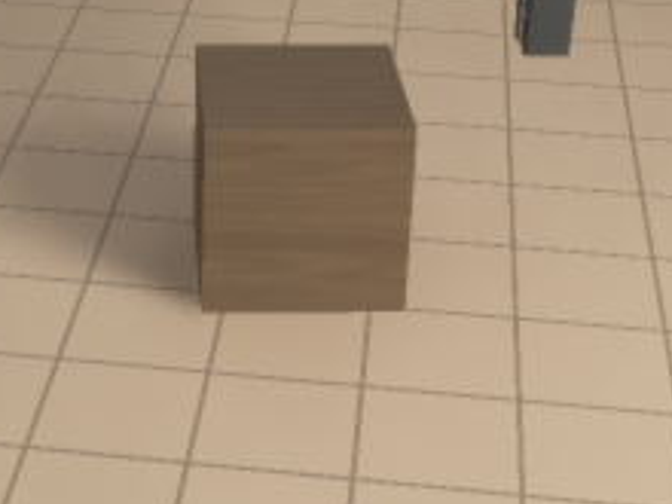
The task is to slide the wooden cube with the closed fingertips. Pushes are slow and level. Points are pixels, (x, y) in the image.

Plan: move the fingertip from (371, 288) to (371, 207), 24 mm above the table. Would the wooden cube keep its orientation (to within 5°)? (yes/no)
no
